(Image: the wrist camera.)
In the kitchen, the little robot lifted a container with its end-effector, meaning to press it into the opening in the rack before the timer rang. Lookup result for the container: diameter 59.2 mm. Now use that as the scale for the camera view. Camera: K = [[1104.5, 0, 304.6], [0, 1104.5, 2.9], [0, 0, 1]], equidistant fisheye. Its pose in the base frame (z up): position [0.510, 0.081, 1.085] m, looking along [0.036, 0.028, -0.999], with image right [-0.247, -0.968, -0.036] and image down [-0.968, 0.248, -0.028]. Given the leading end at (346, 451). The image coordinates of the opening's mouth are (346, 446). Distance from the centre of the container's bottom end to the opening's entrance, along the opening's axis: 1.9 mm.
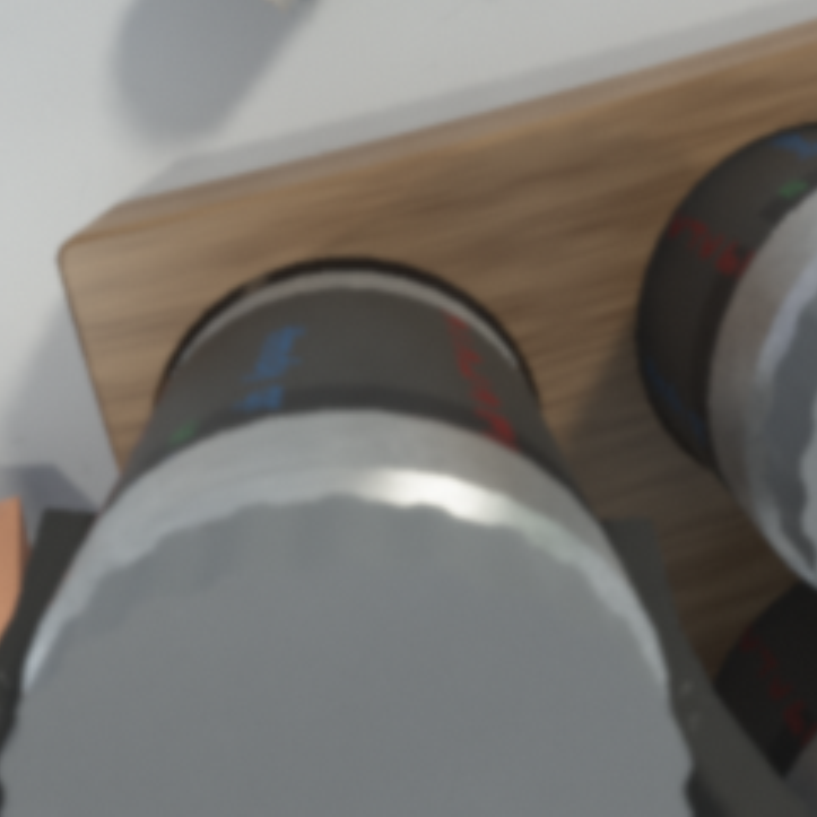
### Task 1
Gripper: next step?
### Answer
It's lined up and straight, so guide it straight in.

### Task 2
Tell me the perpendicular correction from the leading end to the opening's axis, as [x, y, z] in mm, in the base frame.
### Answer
[0.1, 0.0, 0.0]

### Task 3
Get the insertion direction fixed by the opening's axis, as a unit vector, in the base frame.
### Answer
[0.00, 0.00, -1.00]

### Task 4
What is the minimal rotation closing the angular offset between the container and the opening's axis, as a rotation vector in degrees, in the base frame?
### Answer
[0, 0, 0]
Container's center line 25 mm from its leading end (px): (346, 518)
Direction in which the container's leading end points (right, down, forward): [0.04, 0.03, 1.00]
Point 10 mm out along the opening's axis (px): (346, 470)
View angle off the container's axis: 21.6 degrees
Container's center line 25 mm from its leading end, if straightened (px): (346, 518)
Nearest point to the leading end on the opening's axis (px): (346, 451)
